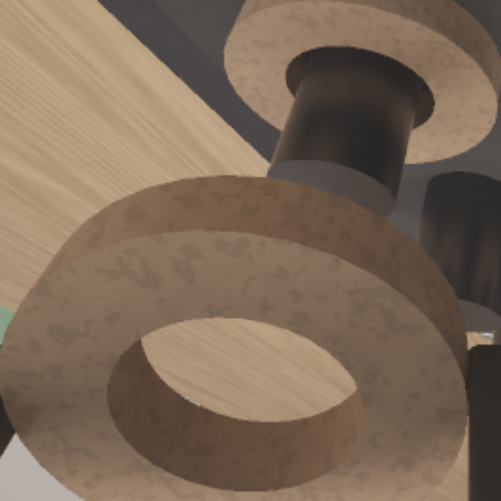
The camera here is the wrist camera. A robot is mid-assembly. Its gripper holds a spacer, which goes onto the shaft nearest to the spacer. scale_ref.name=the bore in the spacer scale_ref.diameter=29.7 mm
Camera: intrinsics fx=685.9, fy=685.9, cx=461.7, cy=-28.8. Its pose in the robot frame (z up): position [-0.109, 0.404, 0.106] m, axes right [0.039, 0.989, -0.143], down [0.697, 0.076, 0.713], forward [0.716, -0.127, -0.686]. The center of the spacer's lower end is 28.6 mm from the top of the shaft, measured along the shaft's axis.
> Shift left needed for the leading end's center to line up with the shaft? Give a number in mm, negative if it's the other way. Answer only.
-3.7
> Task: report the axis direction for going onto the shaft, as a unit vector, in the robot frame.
[0.00, 0.00, -1.00]
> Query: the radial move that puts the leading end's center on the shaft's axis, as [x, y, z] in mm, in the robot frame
[16.3, -1.4, 0.0]
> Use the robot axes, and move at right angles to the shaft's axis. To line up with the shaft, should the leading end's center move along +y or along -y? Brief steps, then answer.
Move right ≈ 3.7 mm, along [0.31, 0.95, 0.00]
Move to the far side ≈ 15.9 mm, along [0.95, -0.31, 0.00]
y: 3.7 × 0.95 + 15.9 × -0.31 = -1.4 mm
Answer: -y
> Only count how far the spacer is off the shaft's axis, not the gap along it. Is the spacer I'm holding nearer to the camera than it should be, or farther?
It's nearer than it should be.
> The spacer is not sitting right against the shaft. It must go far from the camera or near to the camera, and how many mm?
Far from the camera, by 15.9 mm.
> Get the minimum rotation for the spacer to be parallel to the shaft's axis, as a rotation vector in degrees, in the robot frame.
[9, 23, 0]
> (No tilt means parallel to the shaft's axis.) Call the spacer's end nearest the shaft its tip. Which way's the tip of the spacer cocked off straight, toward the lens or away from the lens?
Away
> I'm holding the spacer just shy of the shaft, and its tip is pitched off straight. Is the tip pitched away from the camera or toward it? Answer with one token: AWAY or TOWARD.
AWAY
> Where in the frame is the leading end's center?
(257, 343)
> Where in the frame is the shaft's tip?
(330, 193)
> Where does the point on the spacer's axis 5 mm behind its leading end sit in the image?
(246, 380)
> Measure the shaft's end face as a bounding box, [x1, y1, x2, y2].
[266, 159, 394, 222]
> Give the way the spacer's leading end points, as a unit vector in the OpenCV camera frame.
[0.00, -0.38, 0.92]
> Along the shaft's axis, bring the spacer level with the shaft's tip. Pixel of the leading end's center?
(321, 146)
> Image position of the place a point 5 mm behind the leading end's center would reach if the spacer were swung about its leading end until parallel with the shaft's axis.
(243, 388)
